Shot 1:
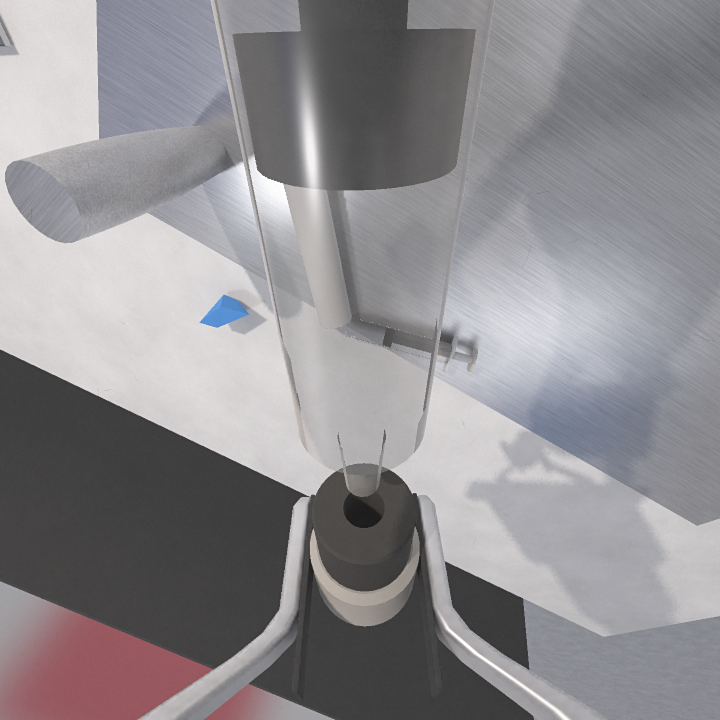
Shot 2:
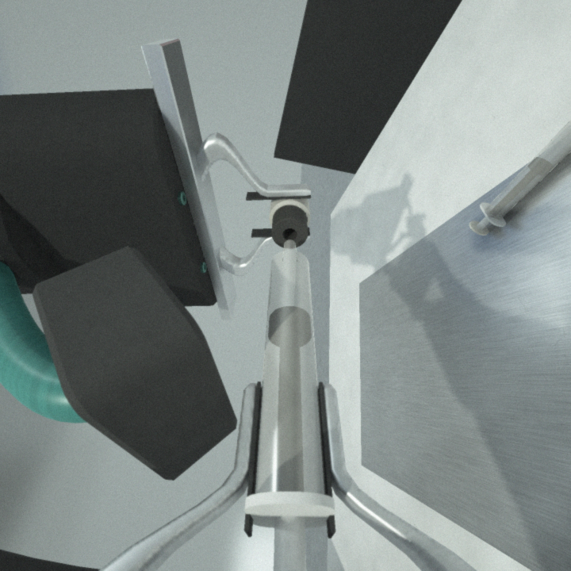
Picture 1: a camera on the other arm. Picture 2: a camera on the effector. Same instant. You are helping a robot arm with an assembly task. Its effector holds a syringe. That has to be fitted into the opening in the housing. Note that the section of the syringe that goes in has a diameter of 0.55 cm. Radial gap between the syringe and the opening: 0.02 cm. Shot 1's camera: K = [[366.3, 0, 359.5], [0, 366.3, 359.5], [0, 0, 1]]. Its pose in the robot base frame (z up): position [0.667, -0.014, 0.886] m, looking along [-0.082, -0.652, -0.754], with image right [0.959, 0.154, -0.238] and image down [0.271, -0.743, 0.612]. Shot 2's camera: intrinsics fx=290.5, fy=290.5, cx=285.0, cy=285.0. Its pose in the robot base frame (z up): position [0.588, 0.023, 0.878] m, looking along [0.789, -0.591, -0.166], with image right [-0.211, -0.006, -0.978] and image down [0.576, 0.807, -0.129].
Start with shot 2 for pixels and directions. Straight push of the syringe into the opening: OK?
Yes. It's lined up and straight, so guide it straight in.
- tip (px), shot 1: (362, 481)
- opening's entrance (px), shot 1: (363, 507)
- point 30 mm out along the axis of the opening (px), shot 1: (360, 344)
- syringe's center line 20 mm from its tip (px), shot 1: (360, 368)
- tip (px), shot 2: (289, 244)
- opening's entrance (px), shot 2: (289, 234)
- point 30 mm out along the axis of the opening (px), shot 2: (289, 285)
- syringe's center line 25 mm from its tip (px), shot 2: (289, 289)
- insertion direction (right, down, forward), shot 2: [0.01, -0.69, 0.72]
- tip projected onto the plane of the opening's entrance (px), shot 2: (289, 234)
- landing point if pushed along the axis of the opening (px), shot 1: (363, 506)
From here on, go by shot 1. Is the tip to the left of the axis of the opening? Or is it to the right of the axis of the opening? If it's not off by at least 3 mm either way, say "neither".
neither
